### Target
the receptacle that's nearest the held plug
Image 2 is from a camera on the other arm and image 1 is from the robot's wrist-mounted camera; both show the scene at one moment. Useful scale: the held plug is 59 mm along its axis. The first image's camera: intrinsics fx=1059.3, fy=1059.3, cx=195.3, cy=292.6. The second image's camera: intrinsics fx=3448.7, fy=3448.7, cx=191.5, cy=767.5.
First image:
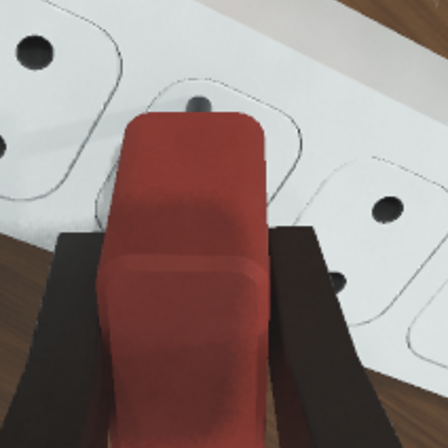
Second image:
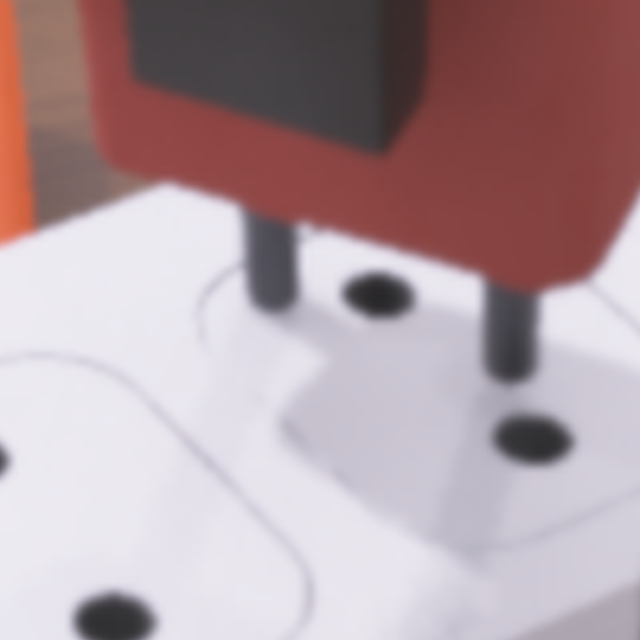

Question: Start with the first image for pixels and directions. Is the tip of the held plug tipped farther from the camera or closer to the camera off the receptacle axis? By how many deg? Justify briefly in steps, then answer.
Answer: If it were straight, the held plug would be seen about 32° from end-on
It's seen about 29° from end-on
Its back end leans 32 - 29 = 3° closer to the camera, so its tip points farther from the camera
Answer: Farther, 3°
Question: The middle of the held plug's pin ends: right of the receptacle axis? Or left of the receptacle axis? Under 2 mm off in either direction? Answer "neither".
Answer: neither
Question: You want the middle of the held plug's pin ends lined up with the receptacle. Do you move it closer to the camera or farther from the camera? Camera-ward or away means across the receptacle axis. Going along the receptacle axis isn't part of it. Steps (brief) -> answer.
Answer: The first image: tip at (200, 156), receptacle at (197, 179)
The second image: tip at (391, 332), receptacle at (454, 365)
Let g be the gap along the axis, d the offset away from the first image's camera, and s the offset to the right in the first image
s ≈ 1.4 mm
In the first image it looks -3.9 mm out along the axis: 0.55 g + 0.84 d - 0.01 s = -3.9
In the second image it looks 1.9 mm out along the axis: 0.77 g - 0.09 d + 0.63 s = 1.9
Solving: g = 0.7 mm, d = -5.1 mm
Answer: Farther
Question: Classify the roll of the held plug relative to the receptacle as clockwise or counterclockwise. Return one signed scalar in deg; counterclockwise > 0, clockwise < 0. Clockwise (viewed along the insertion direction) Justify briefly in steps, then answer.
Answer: Across its tip, its midline runs from (188, 156) to (212, 156)
Matched to the receptacle, that would run from (189, 150) to (210, 161)
So it's rolled about 31° counterclockwise
Answer: 31
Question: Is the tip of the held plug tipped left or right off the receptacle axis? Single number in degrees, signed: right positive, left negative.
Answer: 9
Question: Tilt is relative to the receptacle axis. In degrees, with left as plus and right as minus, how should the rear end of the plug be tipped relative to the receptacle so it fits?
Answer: -9°
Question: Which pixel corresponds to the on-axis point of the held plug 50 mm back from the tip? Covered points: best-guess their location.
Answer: (187, 337)
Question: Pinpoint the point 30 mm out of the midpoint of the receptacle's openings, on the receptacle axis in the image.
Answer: (221, 283)
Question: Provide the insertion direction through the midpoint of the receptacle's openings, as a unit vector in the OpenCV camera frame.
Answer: [-0.12, -0.62, 0.78]
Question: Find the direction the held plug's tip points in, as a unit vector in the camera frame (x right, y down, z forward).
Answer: [0.04, -0.60, 0.80]
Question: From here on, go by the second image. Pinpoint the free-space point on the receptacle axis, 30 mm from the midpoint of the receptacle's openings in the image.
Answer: (493, 20)
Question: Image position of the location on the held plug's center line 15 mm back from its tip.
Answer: (386, 184)
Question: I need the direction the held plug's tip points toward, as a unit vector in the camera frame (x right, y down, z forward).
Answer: [0.07, 0.59, 0.81]
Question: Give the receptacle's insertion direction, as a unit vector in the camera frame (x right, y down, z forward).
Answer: [-0.03, 0.68, 0.73]
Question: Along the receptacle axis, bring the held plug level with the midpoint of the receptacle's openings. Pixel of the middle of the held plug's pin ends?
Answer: (390, 340)
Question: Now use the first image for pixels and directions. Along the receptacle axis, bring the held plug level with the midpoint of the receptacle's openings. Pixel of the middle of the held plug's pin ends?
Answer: (199, 153)
